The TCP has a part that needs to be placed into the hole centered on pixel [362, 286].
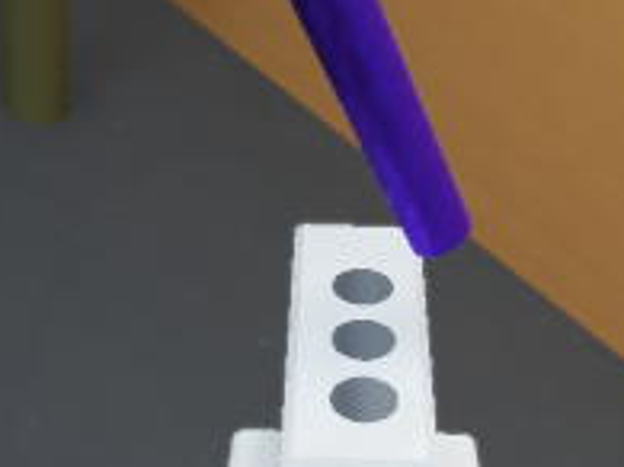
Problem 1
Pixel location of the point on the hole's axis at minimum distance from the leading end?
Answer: (365, 180)
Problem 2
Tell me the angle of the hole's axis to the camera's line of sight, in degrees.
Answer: 55°
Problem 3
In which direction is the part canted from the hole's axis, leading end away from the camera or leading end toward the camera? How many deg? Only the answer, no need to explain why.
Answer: Away, 3°
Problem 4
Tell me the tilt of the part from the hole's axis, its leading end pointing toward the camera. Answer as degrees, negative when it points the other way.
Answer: -3
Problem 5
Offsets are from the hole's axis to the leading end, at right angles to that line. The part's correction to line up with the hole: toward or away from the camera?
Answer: Away
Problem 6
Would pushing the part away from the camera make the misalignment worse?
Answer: No
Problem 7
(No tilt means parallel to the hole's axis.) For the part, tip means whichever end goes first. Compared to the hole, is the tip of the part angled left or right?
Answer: Right.
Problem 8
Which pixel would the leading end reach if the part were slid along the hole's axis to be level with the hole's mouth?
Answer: (430, 341)
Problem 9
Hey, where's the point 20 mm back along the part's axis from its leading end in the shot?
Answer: (354, 43)
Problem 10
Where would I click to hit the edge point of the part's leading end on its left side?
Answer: (410, 245)
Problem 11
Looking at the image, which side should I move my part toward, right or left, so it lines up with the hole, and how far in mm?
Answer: Left, 8.0 mm
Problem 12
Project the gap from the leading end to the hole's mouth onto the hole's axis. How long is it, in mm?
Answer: 13.1 mm
